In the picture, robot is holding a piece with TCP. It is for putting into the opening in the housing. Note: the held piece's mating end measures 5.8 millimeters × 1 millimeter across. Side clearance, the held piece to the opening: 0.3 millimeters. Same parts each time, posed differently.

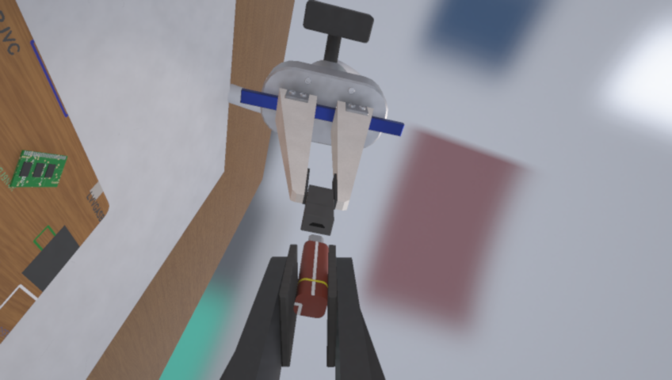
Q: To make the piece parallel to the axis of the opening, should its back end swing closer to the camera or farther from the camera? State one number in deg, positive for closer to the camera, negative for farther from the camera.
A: 0
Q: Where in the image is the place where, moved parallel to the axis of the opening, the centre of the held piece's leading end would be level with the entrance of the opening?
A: (317, 225)
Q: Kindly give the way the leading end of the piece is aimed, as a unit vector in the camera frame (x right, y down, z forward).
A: [-0.01, -0.34, 0.94]

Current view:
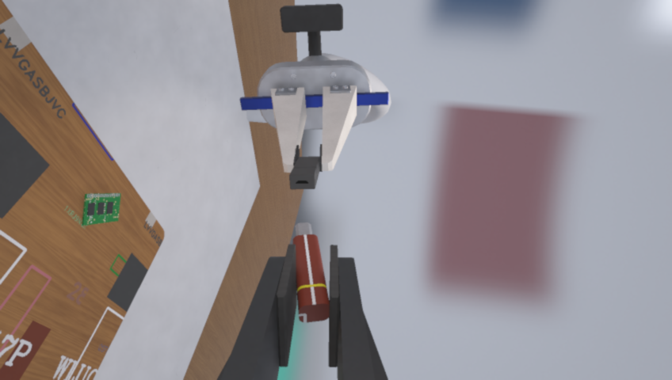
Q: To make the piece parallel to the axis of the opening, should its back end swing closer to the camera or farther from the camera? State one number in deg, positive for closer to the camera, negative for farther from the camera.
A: 8
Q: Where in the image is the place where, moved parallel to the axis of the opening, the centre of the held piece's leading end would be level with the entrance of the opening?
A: (313, 184)
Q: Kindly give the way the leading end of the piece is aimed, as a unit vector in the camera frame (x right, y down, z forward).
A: [-0.16, -0.53, 0.84]

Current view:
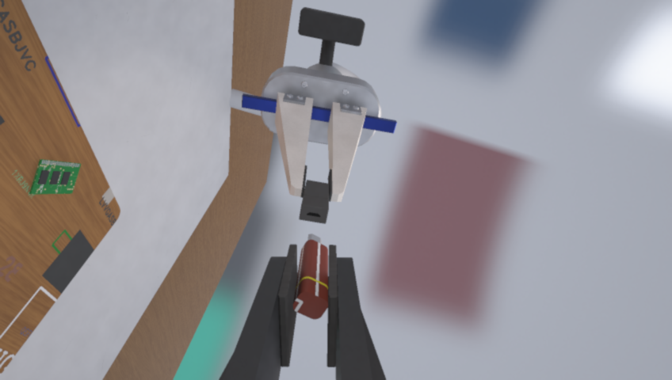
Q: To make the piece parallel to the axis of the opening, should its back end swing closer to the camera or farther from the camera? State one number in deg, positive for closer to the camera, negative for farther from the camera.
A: 0
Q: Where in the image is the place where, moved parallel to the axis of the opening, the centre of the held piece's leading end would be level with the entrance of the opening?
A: (318, 209)
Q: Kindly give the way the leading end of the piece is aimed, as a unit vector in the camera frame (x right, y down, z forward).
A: [-0.02, -0.33, 0.94]

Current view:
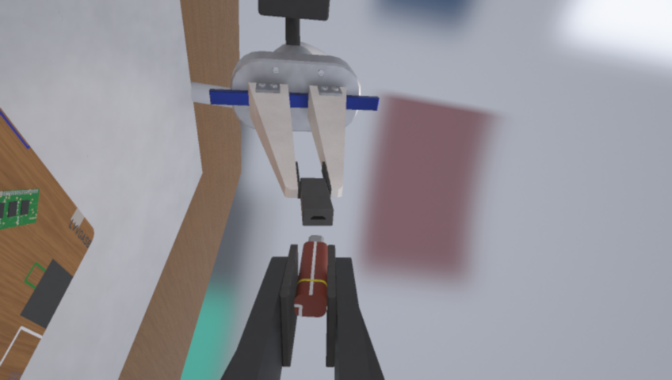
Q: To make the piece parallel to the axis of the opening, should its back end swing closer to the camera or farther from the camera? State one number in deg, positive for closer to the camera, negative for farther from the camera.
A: -4
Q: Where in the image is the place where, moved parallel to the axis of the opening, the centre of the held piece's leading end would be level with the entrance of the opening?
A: (314, 221)
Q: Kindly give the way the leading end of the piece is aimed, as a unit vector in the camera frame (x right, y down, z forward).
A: [-0.01, -0.34, 0.94]

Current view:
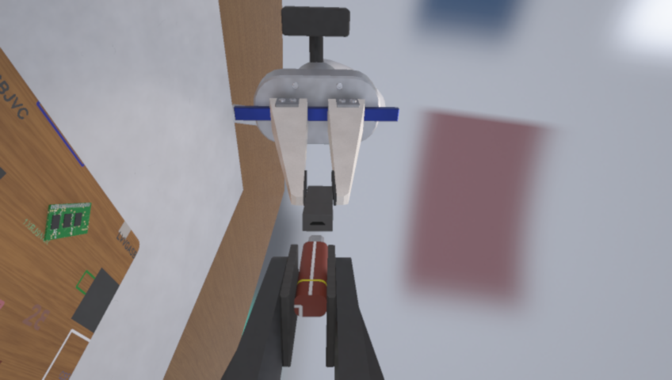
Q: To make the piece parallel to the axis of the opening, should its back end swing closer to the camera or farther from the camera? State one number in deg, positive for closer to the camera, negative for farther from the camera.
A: 0
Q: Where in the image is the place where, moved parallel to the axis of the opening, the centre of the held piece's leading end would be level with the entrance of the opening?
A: (317, 223)
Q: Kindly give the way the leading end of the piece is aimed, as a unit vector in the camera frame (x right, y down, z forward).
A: [-0.01, -0.34, 0.94]

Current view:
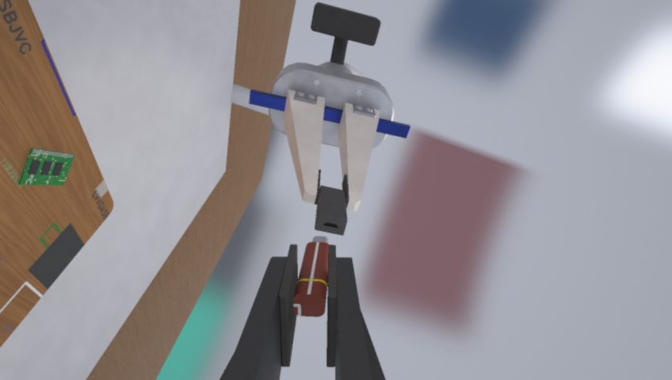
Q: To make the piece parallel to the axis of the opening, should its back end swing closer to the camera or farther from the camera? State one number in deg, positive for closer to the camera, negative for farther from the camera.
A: -1
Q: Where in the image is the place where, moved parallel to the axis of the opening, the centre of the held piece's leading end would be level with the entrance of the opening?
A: (321, 222)
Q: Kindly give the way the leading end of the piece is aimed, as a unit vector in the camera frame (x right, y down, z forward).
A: [0.03, -0.33, 0.94]
